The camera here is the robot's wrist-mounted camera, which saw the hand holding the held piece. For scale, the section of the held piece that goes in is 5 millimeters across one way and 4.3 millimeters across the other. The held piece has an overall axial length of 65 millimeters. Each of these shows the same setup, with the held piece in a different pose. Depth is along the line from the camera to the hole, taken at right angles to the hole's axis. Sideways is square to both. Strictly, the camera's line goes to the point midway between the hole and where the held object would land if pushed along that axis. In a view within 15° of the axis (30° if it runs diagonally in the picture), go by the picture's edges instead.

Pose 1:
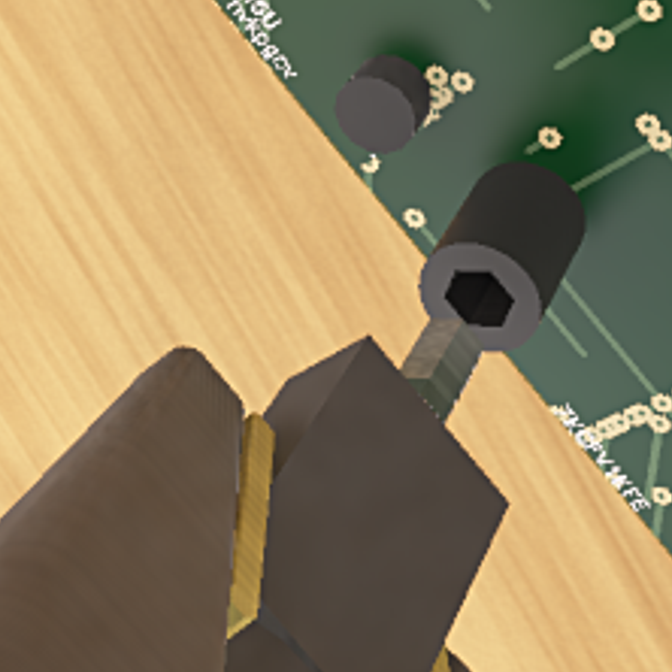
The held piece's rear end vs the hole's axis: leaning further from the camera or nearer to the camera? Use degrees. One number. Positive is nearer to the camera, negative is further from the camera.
0

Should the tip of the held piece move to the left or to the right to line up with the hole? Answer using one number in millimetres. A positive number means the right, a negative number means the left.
0

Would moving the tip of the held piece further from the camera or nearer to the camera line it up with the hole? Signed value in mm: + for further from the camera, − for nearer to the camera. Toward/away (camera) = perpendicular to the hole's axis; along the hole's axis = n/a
0

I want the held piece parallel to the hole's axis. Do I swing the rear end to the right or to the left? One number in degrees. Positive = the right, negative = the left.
0

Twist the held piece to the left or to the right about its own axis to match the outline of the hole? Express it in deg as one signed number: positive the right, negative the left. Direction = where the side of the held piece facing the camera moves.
0

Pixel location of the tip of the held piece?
(452, 343)

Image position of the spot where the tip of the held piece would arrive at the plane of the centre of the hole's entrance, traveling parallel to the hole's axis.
(478, 298)

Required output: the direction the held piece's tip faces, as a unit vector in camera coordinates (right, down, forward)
[0.39, -0.42, 0.82]

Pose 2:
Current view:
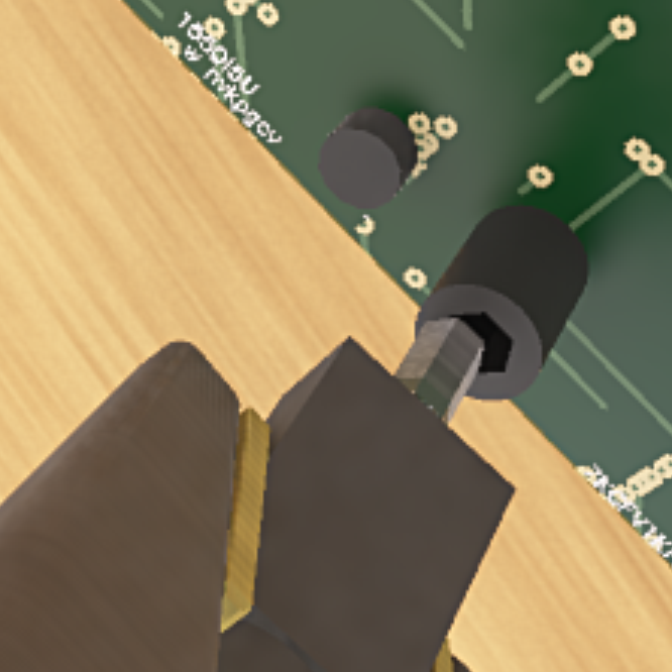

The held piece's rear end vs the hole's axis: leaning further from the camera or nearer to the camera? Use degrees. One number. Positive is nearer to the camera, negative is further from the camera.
-3

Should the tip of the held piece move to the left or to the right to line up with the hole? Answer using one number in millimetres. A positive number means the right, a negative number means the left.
1

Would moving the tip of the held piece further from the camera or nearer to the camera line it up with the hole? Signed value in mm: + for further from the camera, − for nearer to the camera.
-1

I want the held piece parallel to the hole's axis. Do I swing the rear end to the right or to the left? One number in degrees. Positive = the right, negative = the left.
-2

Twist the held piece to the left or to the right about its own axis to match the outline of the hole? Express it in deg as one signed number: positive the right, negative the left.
2

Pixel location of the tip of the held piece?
(453, 344)

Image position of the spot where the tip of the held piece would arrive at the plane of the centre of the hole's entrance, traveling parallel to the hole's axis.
(454, 342)

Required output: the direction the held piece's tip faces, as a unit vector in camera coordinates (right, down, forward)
[0.39, -0.42, 0.82]

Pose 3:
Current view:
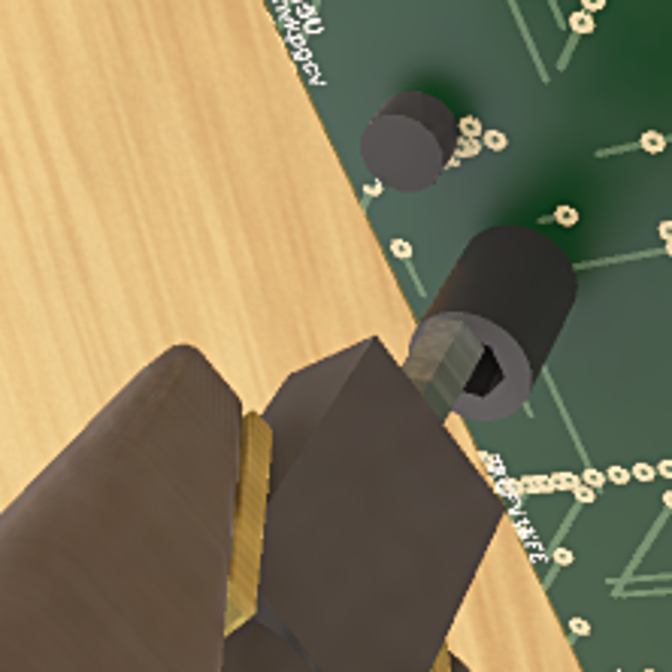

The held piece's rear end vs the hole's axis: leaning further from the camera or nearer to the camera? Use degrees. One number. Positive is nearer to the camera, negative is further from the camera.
0

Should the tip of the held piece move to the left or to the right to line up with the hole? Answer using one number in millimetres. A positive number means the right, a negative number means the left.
2

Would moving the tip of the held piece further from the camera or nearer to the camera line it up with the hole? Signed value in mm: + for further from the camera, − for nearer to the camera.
3

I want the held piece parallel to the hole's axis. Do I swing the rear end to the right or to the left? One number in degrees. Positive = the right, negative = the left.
0

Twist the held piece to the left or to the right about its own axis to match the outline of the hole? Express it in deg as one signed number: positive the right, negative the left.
13

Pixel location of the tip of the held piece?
(451, 344)

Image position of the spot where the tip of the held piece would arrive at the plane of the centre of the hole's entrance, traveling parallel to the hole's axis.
(463, 323)

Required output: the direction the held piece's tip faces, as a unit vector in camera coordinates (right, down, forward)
[0.39, -0.42, 0.82]

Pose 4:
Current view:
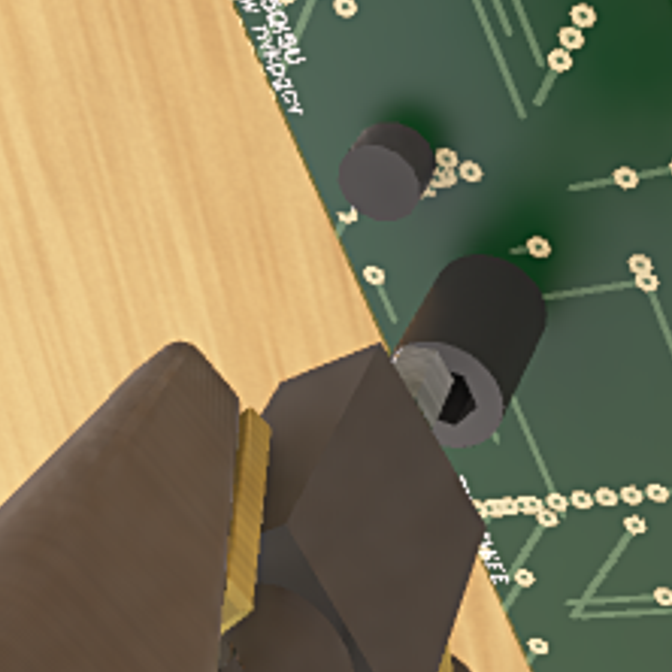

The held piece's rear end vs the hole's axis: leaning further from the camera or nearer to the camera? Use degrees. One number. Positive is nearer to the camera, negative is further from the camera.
10

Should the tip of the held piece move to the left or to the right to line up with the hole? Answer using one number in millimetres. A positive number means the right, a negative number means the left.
2

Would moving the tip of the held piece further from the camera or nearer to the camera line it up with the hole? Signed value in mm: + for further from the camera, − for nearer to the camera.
3

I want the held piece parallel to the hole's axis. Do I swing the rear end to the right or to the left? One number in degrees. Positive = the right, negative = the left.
-2

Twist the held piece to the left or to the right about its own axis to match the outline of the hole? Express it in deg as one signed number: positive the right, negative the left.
9

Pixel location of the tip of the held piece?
(420, 373)

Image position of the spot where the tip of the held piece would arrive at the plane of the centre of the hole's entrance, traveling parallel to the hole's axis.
(432, 350)

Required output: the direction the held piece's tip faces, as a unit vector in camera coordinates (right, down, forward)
[0.27, -0.30, 0.91]
